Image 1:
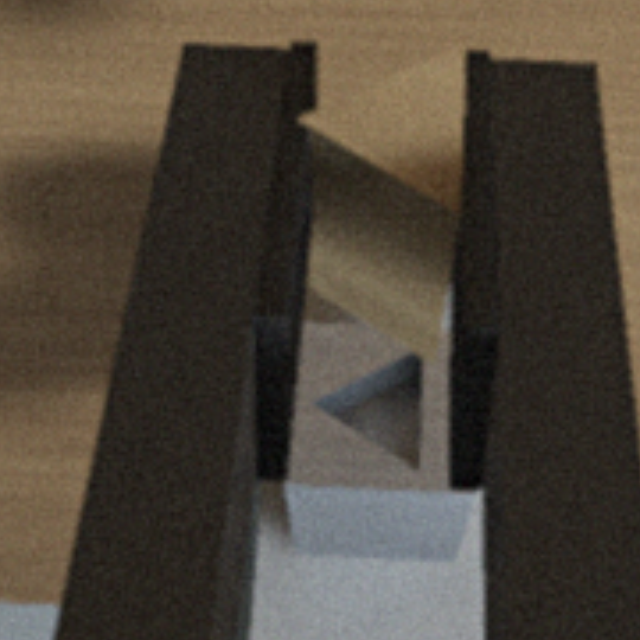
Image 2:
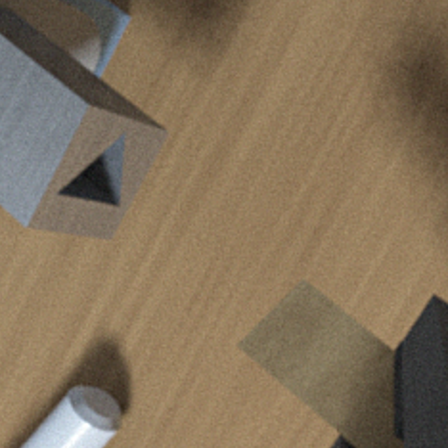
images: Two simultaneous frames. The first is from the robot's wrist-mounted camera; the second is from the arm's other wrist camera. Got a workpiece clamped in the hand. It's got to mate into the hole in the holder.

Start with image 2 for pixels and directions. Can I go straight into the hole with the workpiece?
Yes. It's lined up and straight, so guide it straight in.
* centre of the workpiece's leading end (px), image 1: [394, 291]
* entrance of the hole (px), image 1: [384, 406]
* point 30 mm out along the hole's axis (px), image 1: [390, 325]
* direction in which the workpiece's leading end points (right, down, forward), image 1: [-0.02, 0.39, 0.92]
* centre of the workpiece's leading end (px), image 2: [275, 322]
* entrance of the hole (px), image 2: [101, 178]
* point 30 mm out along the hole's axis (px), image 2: [228, 283]
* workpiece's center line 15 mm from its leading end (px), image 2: [348, 383]
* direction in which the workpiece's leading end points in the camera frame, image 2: [-0.74, -0.60, 0.29]
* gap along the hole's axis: 40.2 mm
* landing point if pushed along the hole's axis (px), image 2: [100, 178]
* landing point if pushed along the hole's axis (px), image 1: [386, 406]

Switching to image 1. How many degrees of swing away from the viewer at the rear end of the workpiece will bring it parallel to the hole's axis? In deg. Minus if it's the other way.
0.0
